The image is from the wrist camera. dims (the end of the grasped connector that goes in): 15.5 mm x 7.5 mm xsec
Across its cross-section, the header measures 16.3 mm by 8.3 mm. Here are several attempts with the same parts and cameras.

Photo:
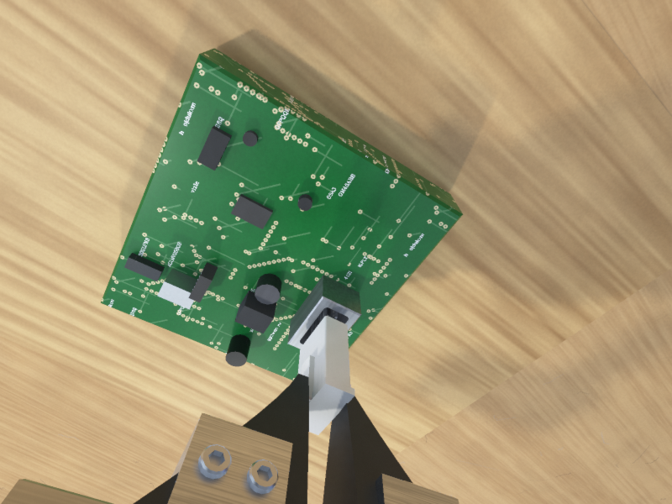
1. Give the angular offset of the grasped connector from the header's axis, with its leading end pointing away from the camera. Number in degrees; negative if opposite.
0
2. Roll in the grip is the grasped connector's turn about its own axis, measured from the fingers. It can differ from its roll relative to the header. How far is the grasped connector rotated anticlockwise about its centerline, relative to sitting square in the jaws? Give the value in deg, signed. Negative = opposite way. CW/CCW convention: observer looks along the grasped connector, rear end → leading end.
-5
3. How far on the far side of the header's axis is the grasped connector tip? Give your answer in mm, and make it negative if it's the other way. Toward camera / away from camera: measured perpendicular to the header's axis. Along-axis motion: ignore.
0.0
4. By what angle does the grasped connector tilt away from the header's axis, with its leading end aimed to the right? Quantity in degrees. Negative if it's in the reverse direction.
0
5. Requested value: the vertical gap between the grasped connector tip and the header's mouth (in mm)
2.8 mm

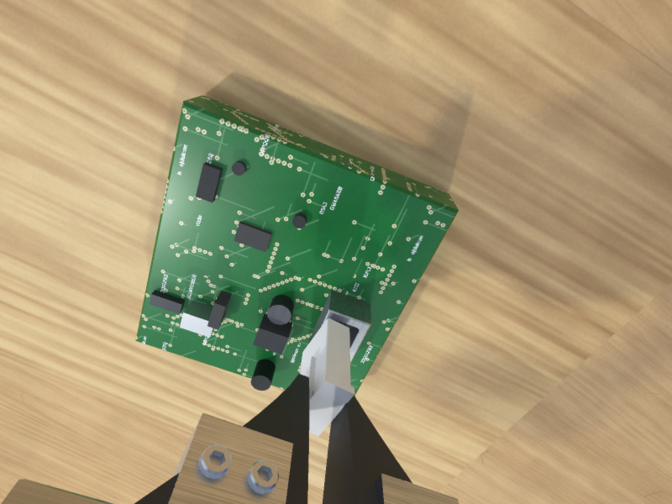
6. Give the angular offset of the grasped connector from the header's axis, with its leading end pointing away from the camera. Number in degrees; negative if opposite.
-1
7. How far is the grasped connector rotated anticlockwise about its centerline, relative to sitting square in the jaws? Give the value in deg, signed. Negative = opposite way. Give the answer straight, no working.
-5
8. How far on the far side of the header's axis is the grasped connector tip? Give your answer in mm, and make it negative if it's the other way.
-2.2
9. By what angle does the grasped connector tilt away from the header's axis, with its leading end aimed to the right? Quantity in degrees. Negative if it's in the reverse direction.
-2
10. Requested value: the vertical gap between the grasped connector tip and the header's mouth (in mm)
1.5 mm
